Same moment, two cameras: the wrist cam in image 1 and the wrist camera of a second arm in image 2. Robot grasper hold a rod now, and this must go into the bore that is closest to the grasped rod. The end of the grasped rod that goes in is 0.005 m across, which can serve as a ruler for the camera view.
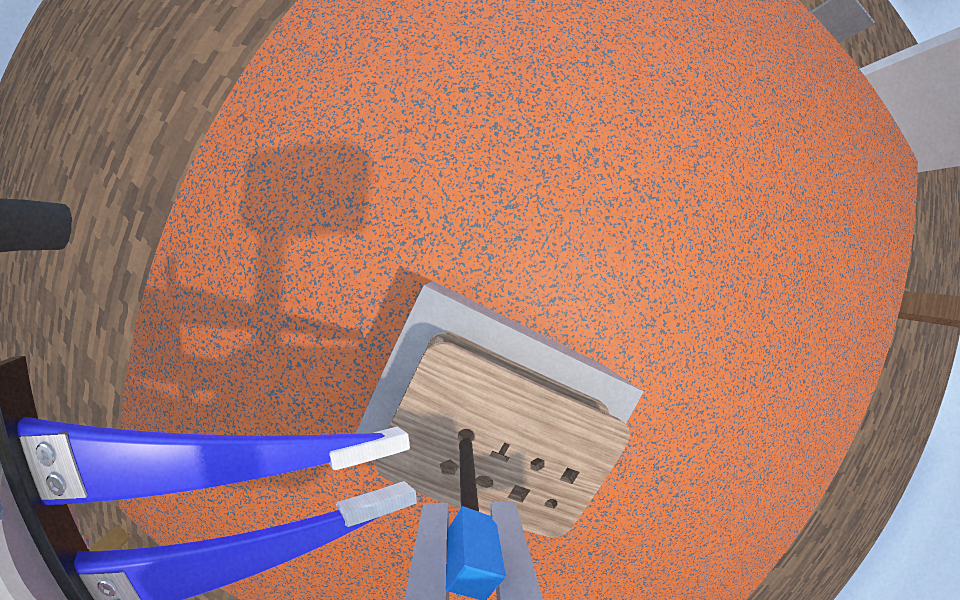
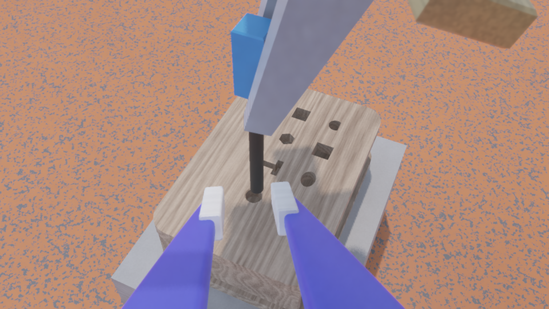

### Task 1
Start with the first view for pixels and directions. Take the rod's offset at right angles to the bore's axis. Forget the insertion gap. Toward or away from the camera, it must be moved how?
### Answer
Toward the camera
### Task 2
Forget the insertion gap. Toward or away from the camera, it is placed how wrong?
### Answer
Too far away from the camera
